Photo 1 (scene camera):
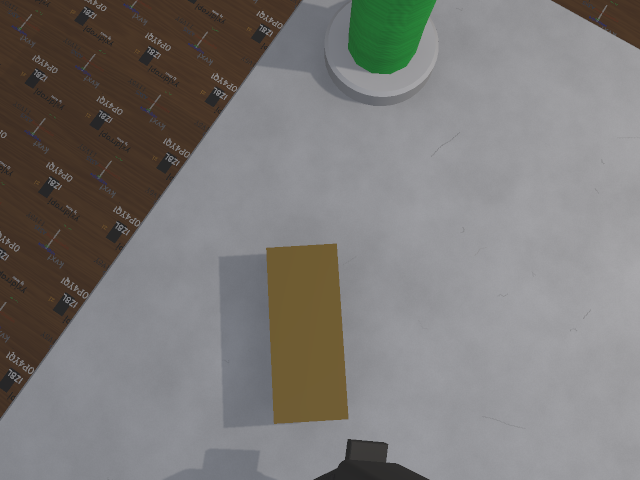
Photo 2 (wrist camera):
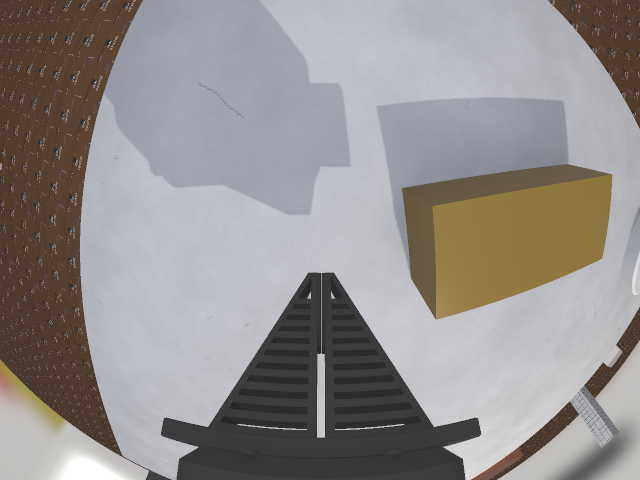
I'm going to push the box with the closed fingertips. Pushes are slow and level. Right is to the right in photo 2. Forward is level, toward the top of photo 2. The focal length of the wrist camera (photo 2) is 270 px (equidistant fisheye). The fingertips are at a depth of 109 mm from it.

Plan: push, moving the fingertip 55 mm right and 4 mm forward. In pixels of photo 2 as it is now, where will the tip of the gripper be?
[447, 268]

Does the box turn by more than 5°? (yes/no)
no
